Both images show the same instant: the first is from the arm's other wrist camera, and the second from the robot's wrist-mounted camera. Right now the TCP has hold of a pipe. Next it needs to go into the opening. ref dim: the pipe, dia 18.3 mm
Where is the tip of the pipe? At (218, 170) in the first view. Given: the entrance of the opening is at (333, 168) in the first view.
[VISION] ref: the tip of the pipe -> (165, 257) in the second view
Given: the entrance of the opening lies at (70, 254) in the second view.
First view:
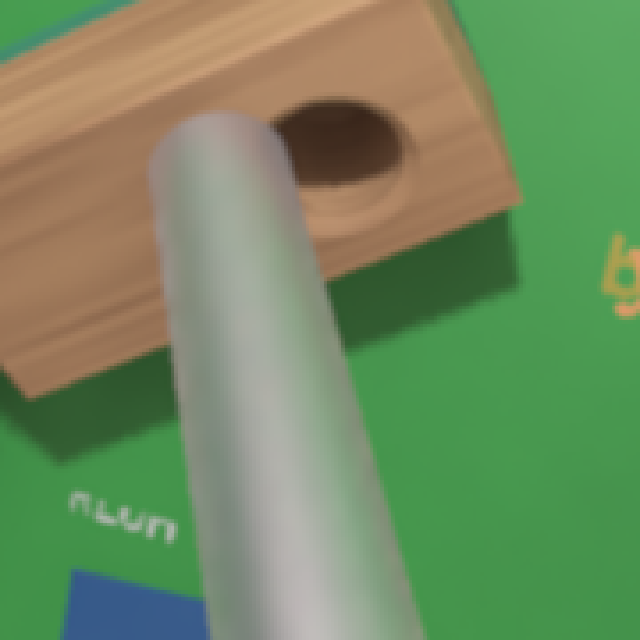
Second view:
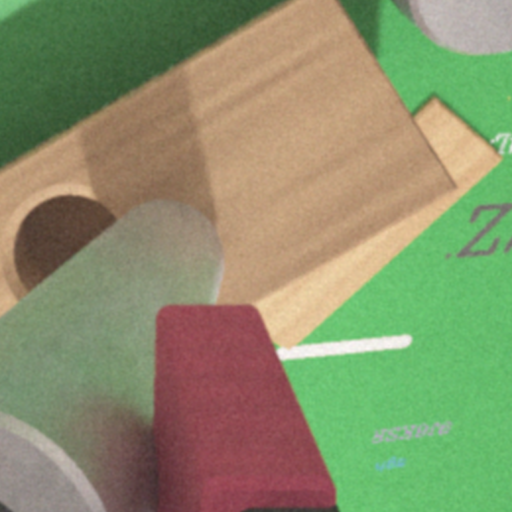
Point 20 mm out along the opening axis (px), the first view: (343, 265)
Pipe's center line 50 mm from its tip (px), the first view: (279, 463)
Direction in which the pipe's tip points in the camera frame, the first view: [-0.18, -0.57, 0.80]
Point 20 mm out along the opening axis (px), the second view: (65, 276)
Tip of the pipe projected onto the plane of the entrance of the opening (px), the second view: (165, 256)
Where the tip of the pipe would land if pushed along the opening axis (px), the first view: (218, 164)
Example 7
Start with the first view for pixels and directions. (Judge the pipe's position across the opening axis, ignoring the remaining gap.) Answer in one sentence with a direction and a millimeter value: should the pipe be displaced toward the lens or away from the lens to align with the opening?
It should be displaced 1 mm away from the lens.
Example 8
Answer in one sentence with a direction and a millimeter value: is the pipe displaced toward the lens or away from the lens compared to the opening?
It is displaced 1 mm toward the lens.
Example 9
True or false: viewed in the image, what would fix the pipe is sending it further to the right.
True
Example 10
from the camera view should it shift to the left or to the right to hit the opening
to the right
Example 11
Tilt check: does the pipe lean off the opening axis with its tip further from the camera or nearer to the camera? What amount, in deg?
Nearer, 1°
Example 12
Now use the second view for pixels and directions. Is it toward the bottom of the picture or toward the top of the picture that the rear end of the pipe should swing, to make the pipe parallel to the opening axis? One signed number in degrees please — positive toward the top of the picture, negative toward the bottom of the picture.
-1
